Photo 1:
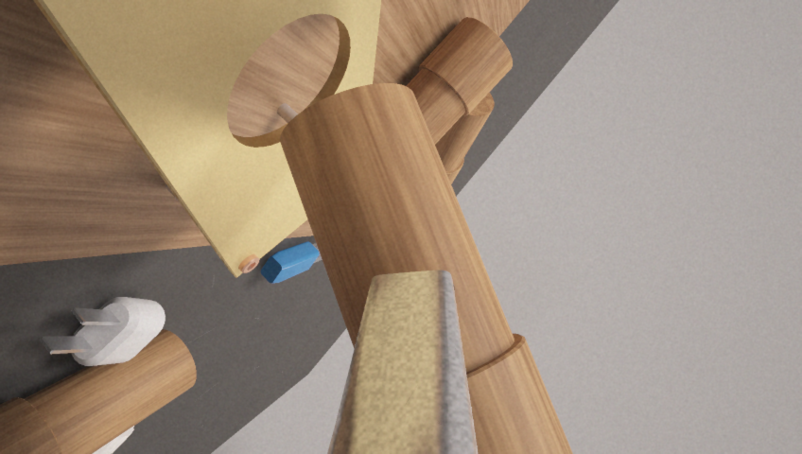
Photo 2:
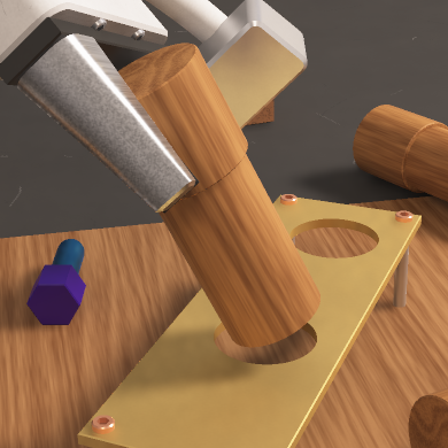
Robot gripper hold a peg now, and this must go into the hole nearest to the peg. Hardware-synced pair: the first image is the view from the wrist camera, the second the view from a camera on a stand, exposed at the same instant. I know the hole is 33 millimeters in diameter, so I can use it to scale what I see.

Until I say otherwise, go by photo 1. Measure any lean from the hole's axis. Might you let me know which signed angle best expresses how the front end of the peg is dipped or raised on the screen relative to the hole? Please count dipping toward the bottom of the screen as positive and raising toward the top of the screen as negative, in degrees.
-25°
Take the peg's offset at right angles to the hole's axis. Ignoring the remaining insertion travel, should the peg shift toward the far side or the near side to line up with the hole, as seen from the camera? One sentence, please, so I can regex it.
It should shift toward the near side.
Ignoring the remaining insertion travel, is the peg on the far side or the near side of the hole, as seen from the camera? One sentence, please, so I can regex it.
It is on the far side.
